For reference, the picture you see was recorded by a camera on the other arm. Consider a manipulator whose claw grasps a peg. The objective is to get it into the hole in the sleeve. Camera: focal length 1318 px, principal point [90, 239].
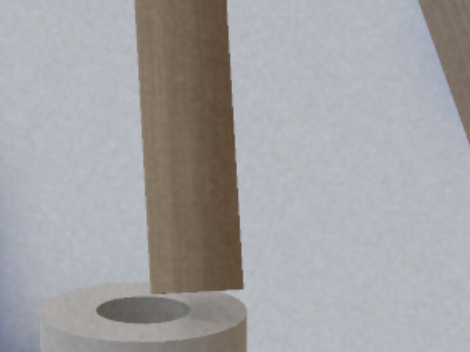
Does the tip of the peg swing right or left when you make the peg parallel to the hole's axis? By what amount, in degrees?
3° left

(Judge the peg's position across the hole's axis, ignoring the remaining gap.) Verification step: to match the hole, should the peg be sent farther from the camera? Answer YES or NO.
YES

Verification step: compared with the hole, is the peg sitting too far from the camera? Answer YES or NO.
NO

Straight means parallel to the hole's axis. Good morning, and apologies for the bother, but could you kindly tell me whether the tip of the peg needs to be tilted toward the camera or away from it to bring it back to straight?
Away

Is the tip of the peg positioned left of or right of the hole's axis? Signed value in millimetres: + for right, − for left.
4.9

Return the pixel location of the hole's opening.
[143, 309]

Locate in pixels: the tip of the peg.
[197, 291]

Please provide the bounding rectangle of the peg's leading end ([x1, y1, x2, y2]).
[151, 289, 243, 294]

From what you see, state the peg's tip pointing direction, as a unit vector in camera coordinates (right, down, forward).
[0.05, 1.00, -0.05]

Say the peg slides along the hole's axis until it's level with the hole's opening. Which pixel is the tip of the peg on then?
[197, 312]

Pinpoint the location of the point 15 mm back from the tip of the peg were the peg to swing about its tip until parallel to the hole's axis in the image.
[197, 126]

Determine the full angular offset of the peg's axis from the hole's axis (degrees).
17
